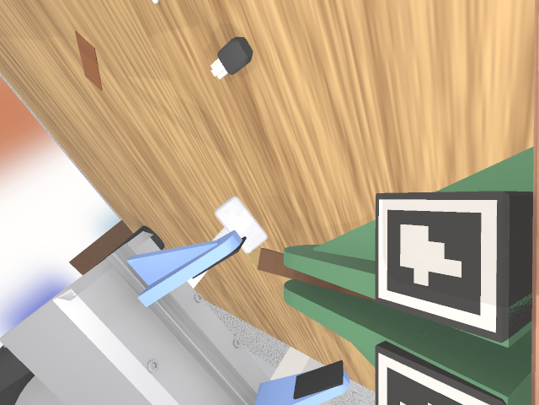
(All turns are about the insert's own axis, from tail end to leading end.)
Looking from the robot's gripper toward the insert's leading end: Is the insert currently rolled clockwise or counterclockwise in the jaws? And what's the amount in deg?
clockwise, 12°
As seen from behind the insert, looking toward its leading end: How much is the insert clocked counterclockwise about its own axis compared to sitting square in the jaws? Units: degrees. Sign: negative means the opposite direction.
-12
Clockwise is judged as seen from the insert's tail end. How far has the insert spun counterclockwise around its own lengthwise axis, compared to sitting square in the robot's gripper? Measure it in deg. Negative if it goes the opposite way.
-12
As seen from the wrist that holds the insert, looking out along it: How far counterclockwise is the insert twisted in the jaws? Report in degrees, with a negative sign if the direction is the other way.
-12
